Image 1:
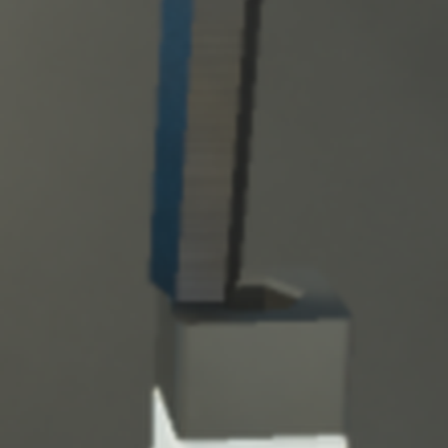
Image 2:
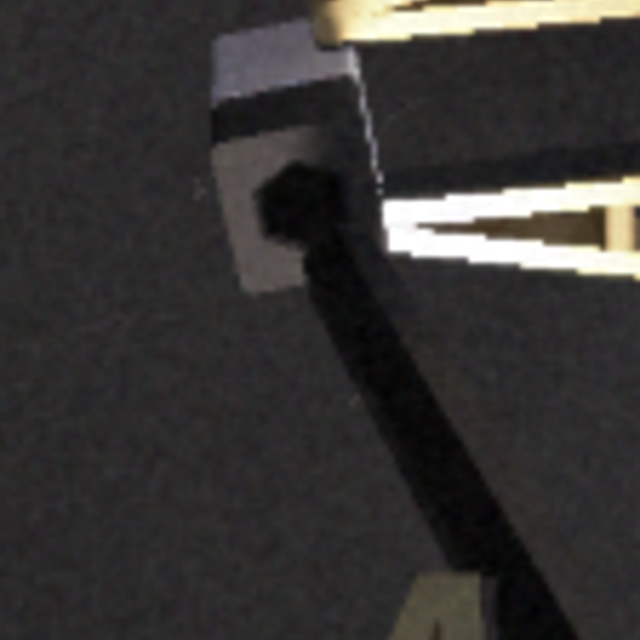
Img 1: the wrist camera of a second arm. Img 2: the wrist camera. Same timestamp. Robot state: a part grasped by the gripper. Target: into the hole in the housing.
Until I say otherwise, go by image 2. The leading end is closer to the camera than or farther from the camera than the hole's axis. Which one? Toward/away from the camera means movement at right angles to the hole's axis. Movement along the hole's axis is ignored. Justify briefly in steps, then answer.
Image 2: leading end at (340, 265), hole at (302, 206)
Image 1: leading end at (194, 285), hole at (251, 293)
Let g be the gap along the axis, d the offset away from image 2's camera, and s the offset to the right in image 2
s ≈ 2.9 mm
In image 2 it looks 5.4 mm out along the axis: 0.42 g + 0.91 d - 0.02 s = 5.4
In image 1 it looks 0.5 mm out along the axis: 0.94 g - 0.03 d - 0.34 s = 0.5
Solving: g = 1.7 mm, d = 5.2 mm
Answer: Farther
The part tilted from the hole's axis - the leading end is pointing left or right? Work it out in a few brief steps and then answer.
Leading end at (340, 265)
50 mm back along its center line: (515, 567)
If it were straight, that would be at (376, 603)
The difference has a component of 142.1 px right
At about 15.26 px/mm, that's 142.1 / 15.26 = 9.3 mm
Its tail end leans asin(9.3 / 50) = 11° that way, so its leading end points left
Answer: Left
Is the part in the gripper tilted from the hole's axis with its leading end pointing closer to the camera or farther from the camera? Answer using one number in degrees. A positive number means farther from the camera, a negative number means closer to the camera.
1
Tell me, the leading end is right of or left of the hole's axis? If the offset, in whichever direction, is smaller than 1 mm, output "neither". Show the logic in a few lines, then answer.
Leading end at (340, 265), hole at (302, 206)
Gap along the axis ≈ 1.8 mm
Pushed straight in, it lands at (339, 256)
Its miss has a component of 32.8 px right
Scale that way ≈ 11.26 px/mm
Offset = 32.8 / 11.26 = 2.9 mm
Answer: Right
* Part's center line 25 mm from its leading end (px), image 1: (211, 6)
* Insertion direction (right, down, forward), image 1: [-0.02, 0.97, 0.22]
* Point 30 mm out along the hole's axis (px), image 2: (314, 374)
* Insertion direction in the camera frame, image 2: [-0.07, -0.36, 0.93]
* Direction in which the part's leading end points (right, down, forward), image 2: [-0.26, -0.32, 0.91]
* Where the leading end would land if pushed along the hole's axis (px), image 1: (193, 305)
